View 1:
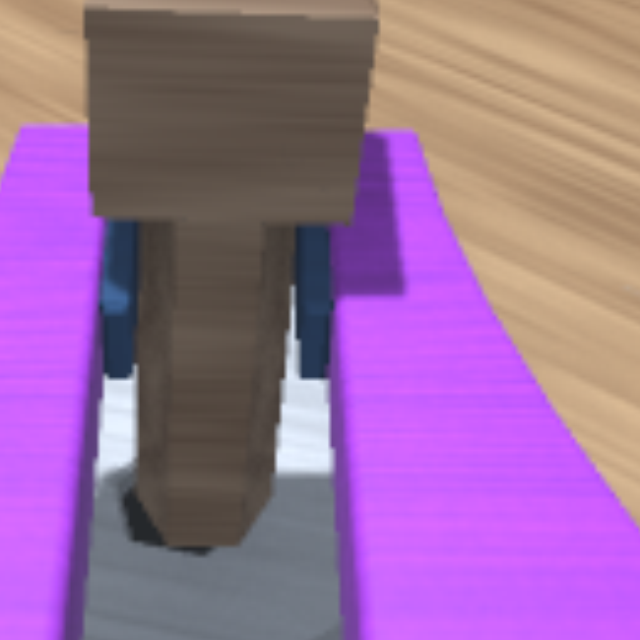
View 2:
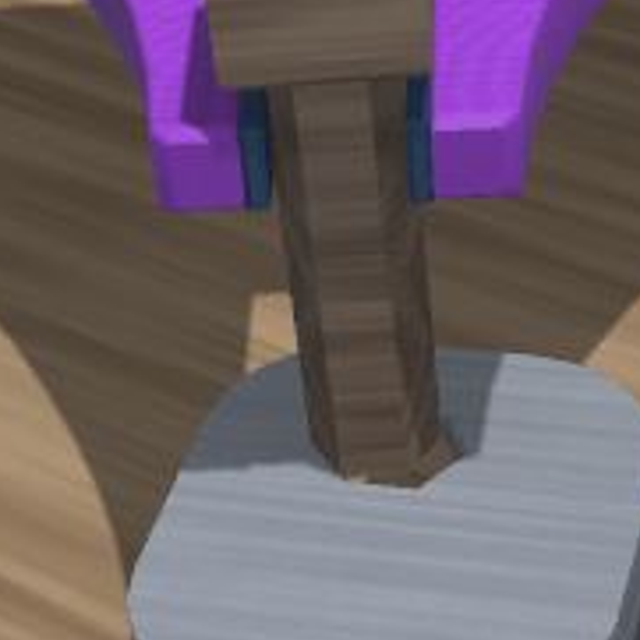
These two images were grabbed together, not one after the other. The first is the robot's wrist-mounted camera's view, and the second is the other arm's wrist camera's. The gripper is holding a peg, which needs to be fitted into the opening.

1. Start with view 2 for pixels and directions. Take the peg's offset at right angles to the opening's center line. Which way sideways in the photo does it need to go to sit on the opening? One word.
right
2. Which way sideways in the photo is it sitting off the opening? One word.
left
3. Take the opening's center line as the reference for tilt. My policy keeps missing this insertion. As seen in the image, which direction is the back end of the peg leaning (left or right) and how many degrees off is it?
Left, 2 degrees
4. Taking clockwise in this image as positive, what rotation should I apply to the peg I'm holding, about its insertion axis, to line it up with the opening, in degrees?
+13°
